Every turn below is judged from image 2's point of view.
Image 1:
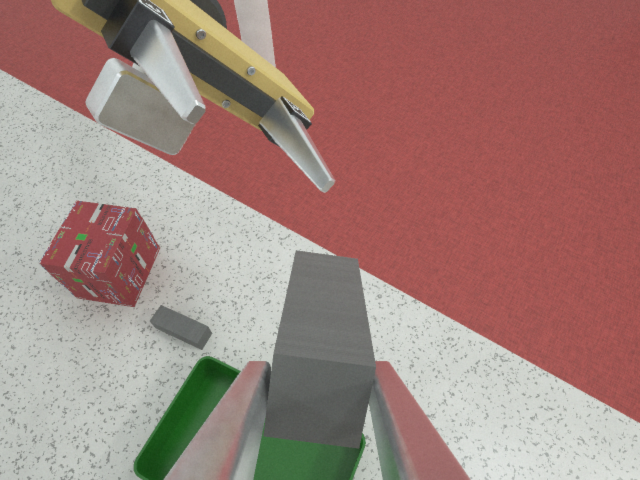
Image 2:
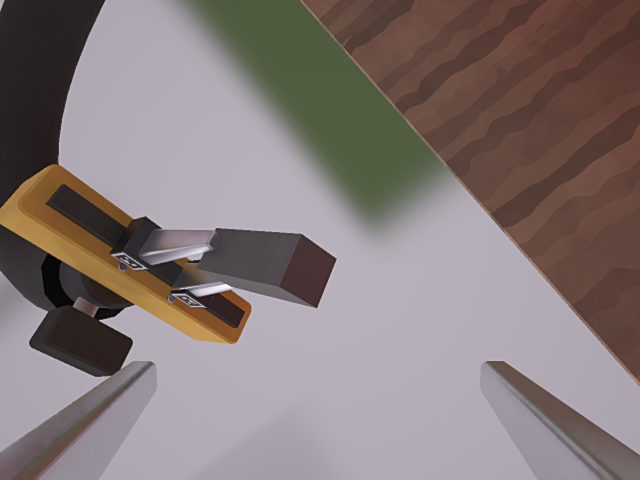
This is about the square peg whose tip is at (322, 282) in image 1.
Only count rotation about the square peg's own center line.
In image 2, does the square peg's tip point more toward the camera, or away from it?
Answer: Toward

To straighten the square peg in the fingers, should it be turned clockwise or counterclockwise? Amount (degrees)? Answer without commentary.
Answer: Clockwise, 7.9°
